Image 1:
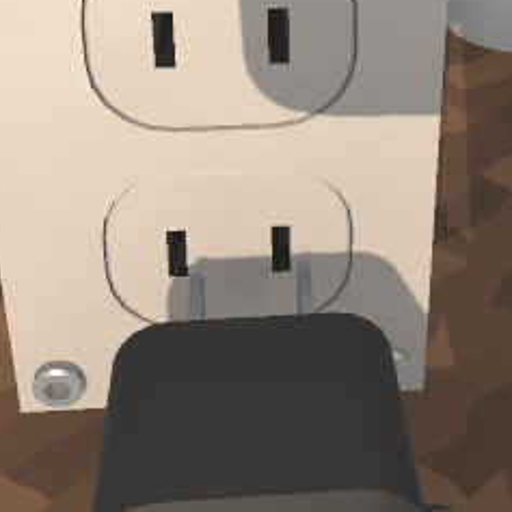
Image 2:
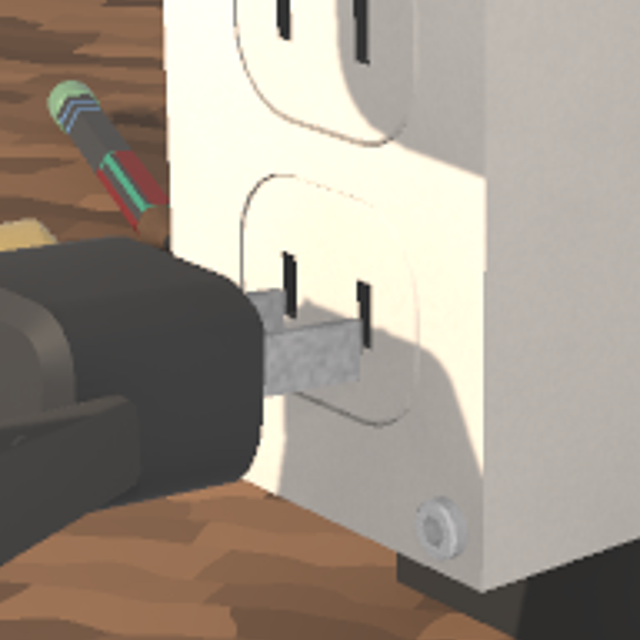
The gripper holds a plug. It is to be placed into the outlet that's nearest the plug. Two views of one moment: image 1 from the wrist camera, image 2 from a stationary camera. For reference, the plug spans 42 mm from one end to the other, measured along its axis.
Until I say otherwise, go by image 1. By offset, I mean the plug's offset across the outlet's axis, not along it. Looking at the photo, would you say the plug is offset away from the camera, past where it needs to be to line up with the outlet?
Yes
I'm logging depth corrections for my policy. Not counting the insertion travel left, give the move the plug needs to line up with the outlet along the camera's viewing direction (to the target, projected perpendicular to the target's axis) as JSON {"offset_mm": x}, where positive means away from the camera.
{"offset_mm": -2.3}
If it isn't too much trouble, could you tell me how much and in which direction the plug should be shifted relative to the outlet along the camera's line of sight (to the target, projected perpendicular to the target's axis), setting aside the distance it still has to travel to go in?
2.3 mm toward the camera
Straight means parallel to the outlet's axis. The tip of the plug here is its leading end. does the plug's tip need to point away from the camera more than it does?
no
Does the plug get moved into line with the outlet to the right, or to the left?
left
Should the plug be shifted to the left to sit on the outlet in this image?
Yes
